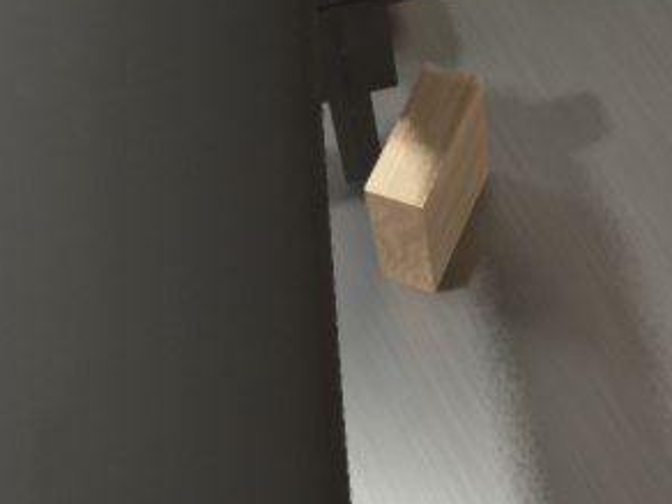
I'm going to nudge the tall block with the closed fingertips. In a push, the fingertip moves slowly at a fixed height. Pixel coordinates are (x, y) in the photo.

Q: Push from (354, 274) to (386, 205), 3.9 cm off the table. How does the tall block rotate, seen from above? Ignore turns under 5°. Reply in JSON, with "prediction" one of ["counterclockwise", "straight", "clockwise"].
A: {"prediction": "clockwise"}
